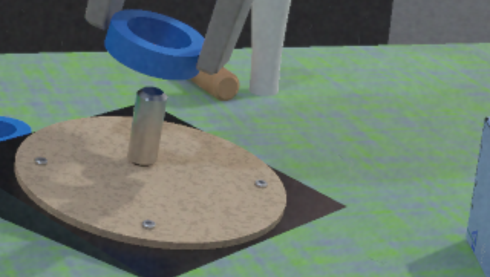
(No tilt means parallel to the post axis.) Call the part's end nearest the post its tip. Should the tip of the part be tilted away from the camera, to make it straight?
No

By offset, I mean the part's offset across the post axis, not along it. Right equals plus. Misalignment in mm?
-2 mm

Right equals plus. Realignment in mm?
2 mm

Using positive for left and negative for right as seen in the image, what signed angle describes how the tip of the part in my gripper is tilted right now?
7.5°

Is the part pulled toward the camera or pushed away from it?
pushed

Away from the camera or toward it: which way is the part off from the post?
away

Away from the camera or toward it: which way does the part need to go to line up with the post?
toward
